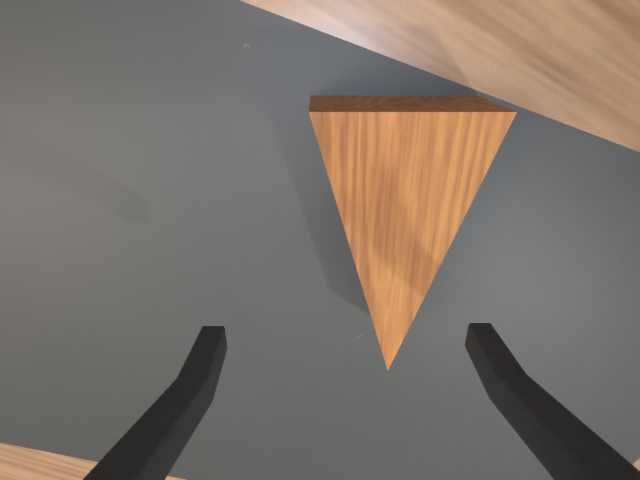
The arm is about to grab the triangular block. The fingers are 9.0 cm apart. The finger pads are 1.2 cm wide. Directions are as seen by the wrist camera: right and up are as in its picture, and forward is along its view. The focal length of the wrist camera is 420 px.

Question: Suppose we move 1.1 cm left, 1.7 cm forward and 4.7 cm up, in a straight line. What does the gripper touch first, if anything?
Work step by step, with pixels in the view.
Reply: Path of the gripper's tip: (346, 336) to (317, 213)
Height above the table: 5.4 cm to 1.8 cm
After 3.2 cm, a finger hits the triangular block at (442, 244).
Answer: The triangular block

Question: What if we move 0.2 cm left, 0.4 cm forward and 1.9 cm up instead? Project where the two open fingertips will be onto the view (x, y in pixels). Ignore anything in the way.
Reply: (222, 286) and (457, 284)

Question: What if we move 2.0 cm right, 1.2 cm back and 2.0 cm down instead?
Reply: (275, 405) and (536, 402)

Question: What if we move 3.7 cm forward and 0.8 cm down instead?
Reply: (243, 336) and (438, 333)

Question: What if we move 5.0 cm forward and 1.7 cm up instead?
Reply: (248, 280) and (431, 278)

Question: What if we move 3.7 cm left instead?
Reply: (126, 338) and (366, 335)

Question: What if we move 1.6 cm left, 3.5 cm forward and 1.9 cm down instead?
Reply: (208, 362) and (405, 360)
